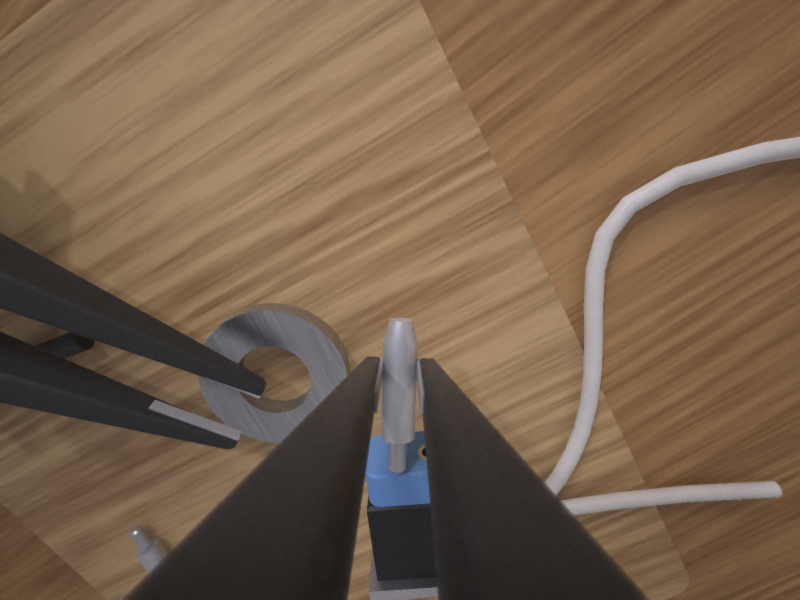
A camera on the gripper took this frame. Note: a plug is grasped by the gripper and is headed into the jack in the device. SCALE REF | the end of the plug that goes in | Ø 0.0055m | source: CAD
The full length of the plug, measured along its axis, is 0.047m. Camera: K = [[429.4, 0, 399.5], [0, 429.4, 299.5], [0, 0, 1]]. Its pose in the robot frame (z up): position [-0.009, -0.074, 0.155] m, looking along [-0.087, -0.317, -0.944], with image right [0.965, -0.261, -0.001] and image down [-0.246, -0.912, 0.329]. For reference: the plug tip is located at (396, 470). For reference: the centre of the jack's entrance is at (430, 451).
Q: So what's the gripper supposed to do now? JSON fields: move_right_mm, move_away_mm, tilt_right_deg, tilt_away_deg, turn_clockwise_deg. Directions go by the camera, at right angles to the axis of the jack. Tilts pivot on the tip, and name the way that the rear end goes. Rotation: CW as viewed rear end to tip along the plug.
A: {"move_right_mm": 11.3, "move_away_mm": 9.5, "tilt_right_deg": -7, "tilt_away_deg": -11, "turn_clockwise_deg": 0}
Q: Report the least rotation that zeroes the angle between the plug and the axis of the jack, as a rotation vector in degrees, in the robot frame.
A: [11, -2, 7]
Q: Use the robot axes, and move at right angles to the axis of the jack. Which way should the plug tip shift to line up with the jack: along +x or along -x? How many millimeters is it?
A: +x, 11 mm
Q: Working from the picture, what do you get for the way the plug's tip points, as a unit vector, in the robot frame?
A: [-0.28, -0.94, 0.20]
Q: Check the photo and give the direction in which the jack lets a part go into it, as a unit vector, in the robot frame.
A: [-0.17, -0.99, 0.00]
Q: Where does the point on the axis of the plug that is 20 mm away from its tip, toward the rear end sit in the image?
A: (398, 407)
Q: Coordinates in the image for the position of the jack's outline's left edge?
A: (421, 452)
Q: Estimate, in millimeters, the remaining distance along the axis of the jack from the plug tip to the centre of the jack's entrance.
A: 2 mm
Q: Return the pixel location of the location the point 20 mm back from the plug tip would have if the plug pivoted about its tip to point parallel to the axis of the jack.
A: (390, 414)
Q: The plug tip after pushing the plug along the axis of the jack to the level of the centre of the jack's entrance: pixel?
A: (397, 476)
